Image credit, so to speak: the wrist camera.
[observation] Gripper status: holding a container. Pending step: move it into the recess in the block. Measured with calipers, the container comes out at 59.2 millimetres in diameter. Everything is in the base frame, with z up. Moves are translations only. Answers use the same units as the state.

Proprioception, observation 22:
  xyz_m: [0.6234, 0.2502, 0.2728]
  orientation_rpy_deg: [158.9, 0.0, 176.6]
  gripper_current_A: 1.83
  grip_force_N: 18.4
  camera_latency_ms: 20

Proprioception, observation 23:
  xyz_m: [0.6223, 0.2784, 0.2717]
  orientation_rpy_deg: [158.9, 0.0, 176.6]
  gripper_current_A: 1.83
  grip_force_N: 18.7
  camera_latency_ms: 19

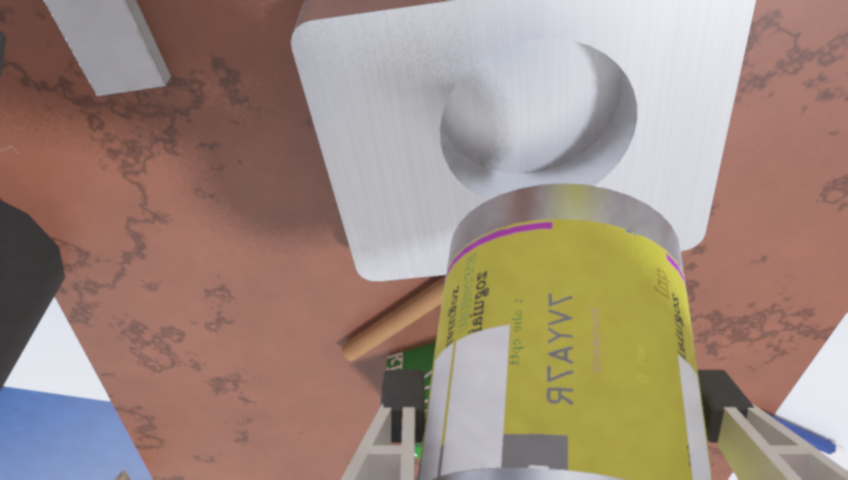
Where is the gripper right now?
[0.6223, 0.2784, 0.2717]
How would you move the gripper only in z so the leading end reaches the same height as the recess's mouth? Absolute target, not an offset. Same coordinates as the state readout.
[0.6223, 0.2784, 0.2214]
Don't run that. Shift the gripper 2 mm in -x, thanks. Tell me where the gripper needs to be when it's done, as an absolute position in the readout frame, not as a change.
[0.6203, 0.2784, 0.2717]
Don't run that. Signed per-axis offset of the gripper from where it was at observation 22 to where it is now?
[-0.0011, 0.0282, -0.0011]
